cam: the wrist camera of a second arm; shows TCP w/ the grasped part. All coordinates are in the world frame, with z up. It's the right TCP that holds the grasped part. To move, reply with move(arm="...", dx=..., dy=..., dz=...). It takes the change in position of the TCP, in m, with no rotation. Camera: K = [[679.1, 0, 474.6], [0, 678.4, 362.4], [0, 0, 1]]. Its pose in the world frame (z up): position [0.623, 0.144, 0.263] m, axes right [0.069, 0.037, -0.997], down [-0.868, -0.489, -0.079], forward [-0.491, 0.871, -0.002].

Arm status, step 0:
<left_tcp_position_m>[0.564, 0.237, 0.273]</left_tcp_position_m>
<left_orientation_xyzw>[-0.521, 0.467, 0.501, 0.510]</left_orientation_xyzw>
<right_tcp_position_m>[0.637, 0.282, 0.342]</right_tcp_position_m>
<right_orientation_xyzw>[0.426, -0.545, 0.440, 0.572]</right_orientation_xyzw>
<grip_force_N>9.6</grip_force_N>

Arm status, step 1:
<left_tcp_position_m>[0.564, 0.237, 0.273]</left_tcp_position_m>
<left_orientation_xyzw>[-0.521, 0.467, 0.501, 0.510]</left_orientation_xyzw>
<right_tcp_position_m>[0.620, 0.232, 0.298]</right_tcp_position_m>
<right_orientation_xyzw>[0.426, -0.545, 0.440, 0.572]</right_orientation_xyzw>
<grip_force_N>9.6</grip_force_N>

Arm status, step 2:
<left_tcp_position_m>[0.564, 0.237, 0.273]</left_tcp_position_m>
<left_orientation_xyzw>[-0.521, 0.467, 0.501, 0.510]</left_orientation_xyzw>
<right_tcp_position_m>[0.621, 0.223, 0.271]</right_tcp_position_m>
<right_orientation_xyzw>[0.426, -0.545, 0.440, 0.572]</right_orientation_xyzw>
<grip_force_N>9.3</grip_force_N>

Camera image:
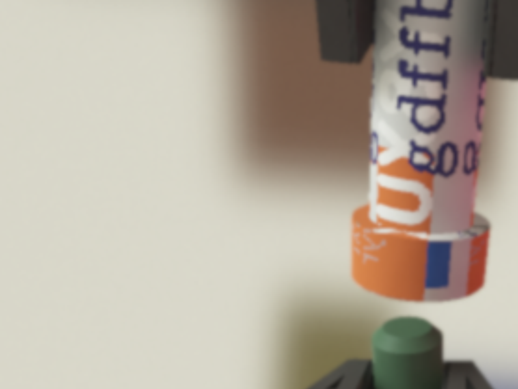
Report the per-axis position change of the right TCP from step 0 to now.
[-0.016, -0.059, -0.071]

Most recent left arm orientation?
[-0.521, 0.467, 0.501, 0.510]

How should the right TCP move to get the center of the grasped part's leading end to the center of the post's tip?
move(arm="right", dx=-0.009, dy=0.003, dz=0.002)
